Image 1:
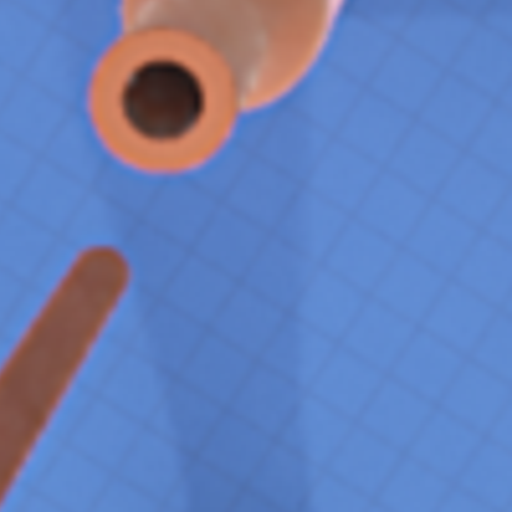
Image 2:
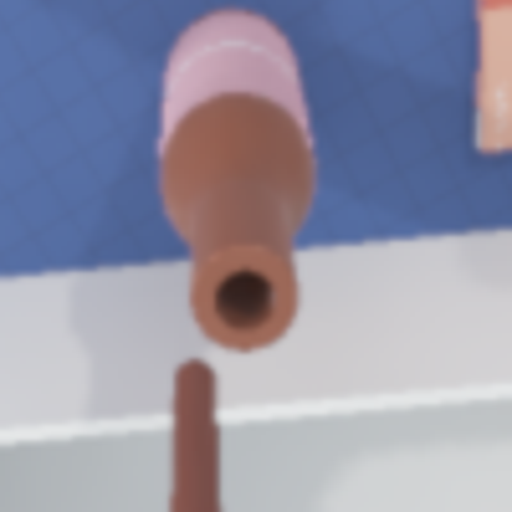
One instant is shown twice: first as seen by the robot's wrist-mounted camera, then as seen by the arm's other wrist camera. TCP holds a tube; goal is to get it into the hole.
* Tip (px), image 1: (100, 274)
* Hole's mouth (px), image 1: (162, 100)
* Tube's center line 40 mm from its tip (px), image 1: (1, 431)
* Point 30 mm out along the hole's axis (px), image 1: (116, 168)
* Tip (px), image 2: (195, 380)
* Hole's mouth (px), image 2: (245, 300)
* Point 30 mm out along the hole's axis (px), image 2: (250, 387)
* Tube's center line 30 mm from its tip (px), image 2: (195, 494)
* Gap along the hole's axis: 36.8 mm
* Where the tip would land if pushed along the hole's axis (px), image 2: (196, 273)
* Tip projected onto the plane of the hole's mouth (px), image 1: (159, 174)
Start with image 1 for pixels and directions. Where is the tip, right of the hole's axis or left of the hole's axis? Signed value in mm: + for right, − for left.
-0.4
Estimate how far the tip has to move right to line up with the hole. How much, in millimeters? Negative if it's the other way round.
0.4
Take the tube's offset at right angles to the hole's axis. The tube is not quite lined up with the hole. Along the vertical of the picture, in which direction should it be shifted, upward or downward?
Upward
